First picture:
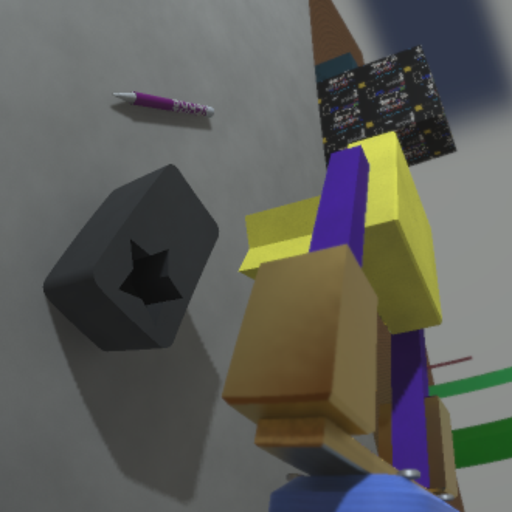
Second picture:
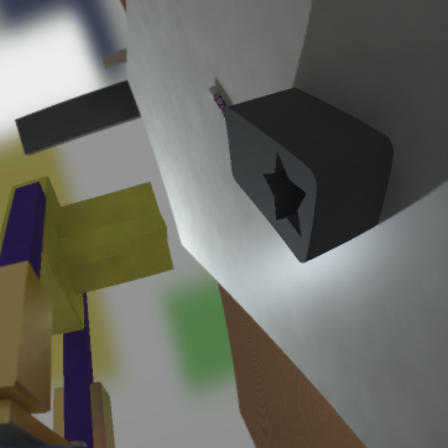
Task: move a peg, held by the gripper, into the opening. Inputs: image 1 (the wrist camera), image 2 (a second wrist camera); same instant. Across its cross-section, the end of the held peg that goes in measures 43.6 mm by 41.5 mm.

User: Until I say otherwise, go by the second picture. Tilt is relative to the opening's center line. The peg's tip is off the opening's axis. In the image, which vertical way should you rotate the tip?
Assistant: Up
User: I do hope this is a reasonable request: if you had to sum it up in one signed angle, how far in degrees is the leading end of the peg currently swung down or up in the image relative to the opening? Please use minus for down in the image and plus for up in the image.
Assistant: -1.6°
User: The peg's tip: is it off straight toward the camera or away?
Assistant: Away, by 1.6°.
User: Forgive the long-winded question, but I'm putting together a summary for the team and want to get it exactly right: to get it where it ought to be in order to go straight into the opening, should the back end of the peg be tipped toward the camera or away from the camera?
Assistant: Away
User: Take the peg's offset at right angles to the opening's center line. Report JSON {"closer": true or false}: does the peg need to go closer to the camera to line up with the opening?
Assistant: {"closer": false}
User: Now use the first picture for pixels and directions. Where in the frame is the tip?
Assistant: [264, 261]
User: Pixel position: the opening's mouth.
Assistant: [151, 280]
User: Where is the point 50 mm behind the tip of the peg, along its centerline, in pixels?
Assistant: [368, 238]
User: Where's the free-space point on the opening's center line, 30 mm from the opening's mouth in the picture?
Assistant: [190, 271]
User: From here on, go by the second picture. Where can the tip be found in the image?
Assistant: [160, 225]
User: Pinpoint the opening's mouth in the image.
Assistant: [284, 195]
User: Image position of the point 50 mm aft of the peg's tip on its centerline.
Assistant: [64, 251]
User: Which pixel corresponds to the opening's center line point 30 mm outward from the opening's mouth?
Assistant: [236, 213]
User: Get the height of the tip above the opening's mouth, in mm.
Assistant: 70.3 mm
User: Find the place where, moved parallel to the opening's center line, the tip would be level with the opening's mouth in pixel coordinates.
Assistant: [282, 182]
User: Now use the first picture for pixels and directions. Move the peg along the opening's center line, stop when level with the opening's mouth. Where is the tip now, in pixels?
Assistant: [161, 285]
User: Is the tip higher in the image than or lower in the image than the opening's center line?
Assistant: lower
